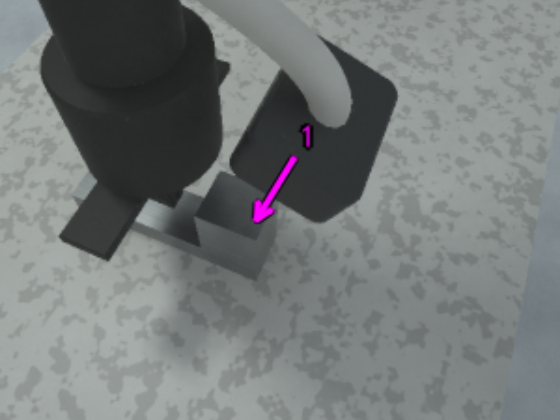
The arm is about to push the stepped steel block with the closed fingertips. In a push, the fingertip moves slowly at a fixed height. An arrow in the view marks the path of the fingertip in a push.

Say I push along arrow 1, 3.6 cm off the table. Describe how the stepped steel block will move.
It slides, and turns clockwise by about 20° (seen from above).

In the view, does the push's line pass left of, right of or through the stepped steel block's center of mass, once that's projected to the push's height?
Right of it

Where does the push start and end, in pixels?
From [293, 158] to [256, 219]
